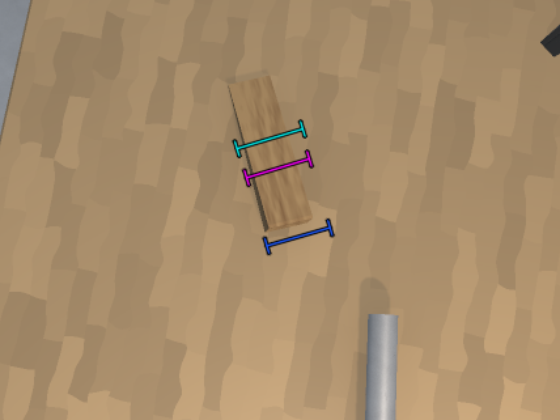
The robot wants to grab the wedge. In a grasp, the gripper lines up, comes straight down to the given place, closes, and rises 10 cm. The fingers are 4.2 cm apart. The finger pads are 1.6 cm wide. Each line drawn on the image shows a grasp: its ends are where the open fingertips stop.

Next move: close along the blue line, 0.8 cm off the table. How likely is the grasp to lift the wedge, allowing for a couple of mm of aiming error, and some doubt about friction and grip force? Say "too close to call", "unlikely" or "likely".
unlikely
